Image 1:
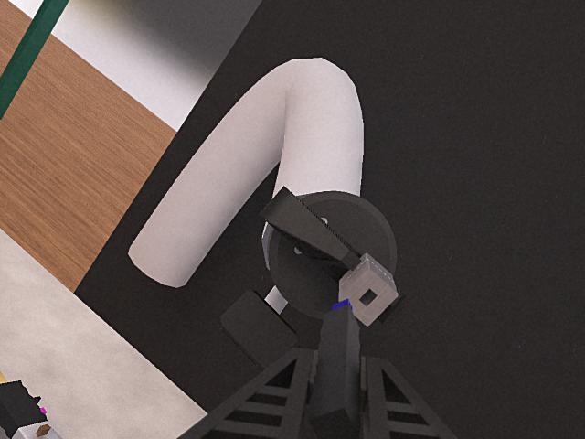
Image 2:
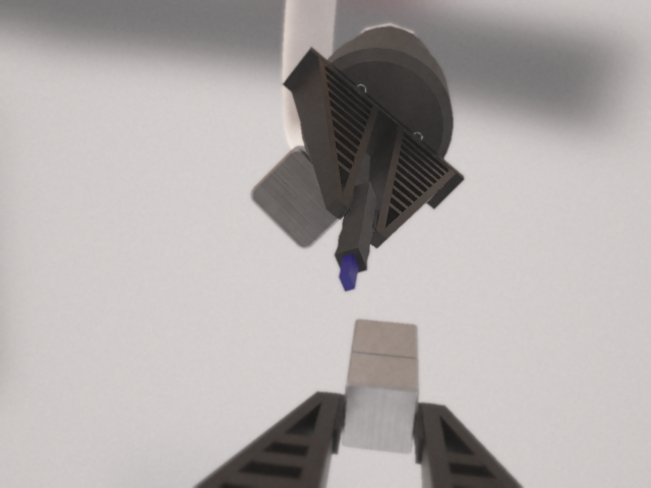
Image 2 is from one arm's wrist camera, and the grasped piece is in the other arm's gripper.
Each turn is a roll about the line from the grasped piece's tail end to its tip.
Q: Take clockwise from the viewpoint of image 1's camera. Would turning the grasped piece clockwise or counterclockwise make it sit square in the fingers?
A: clockwise
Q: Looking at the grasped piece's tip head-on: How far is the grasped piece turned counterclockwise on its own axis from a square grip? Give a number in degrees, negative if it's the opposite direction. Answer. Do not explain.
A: -30
